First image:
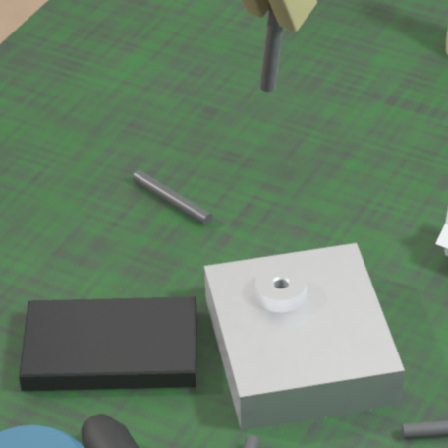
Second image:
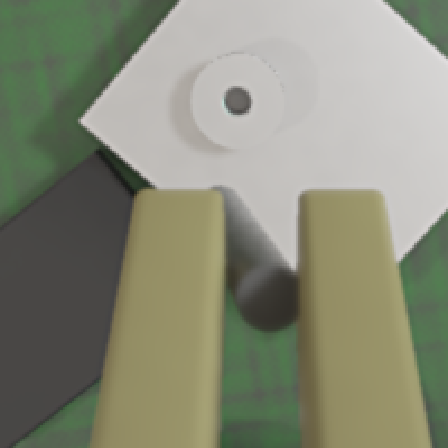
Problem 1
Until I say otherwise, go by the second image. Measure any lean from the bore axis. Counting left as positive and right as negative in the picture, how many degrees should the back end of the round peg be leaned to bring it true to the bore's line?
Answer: 8°

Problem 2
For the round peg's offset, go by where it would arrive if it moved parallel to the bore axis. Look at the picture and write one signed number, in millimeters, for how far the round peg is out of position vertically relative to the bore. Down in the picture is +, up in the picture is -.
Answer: +5 mm
